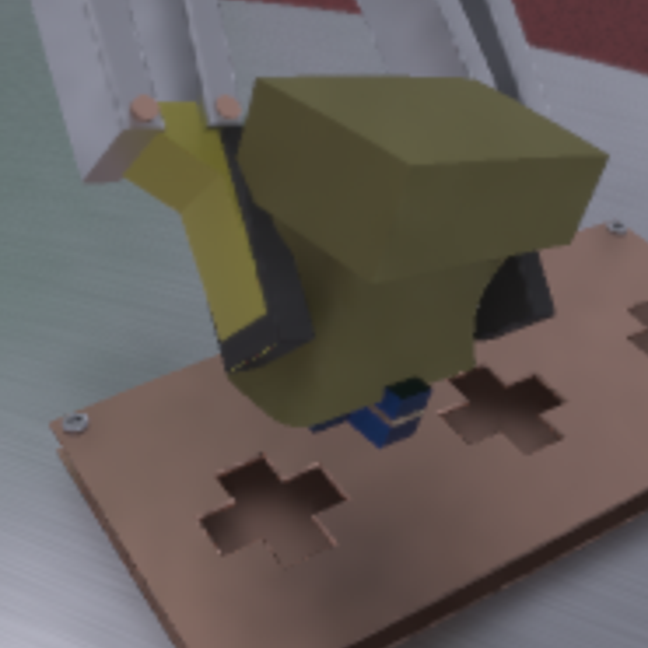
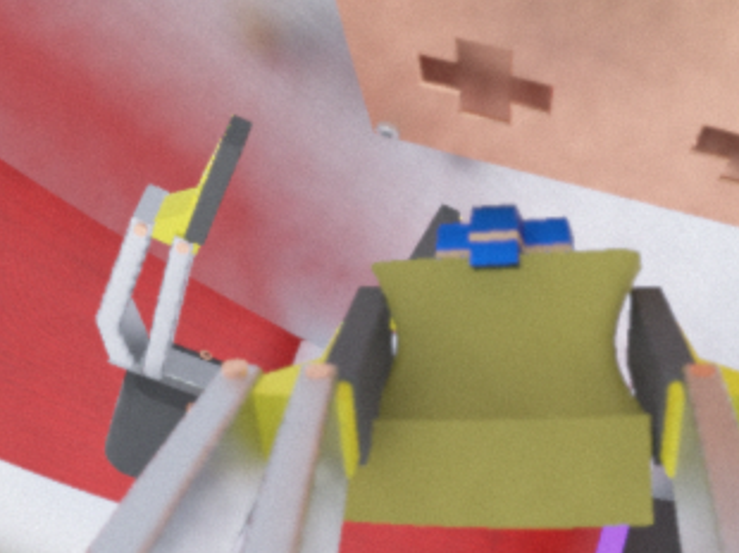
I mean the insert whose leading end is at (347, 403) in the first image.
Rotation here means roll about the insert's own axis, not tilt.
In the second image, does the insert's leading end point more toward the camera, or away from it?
Away

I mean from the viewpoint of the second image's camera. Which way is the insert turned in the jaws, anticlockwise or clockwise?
Anticlockwise

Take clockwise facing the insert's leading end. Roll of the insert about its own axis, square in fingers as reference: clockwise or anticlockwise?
Clockwise

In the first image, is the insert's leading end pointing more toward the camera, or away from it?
Away
